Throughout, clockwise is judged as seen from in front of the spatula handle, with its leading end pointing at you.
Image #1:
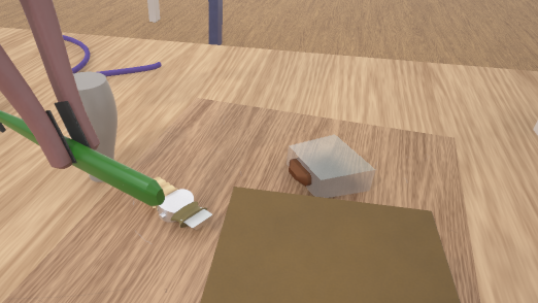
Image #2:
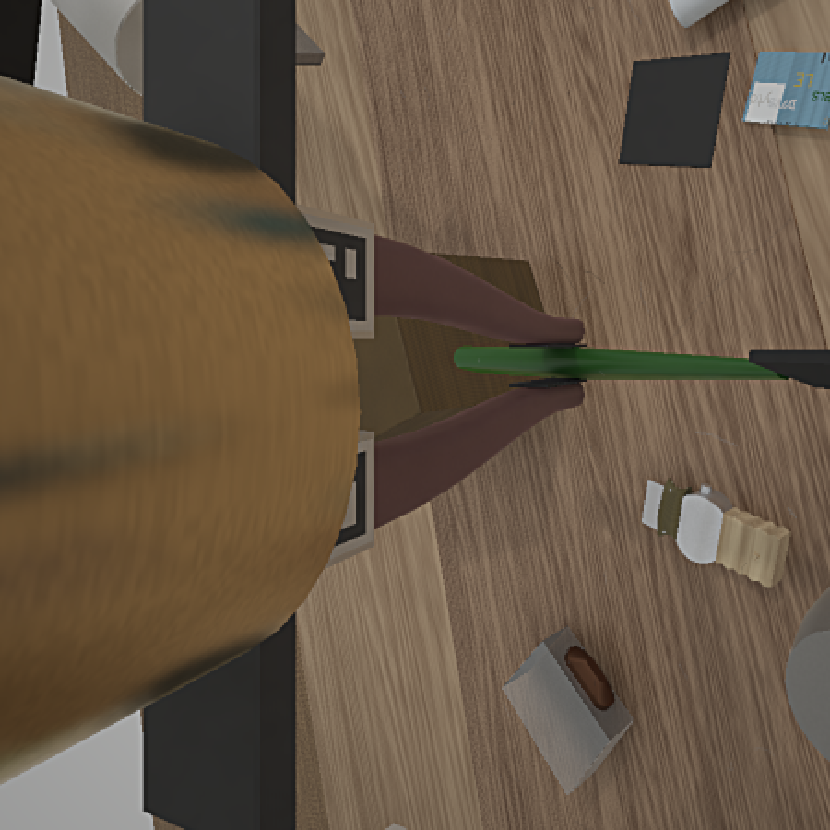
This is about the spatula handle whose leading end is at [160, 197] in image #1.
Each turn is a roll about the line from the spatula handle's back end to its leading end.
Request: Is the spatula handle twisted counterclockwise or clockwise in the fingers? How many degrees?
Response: 13° counterclockwise
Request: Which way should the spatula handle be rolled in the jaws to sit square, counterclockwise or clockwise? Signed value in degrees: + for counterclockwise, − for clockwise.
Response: -13
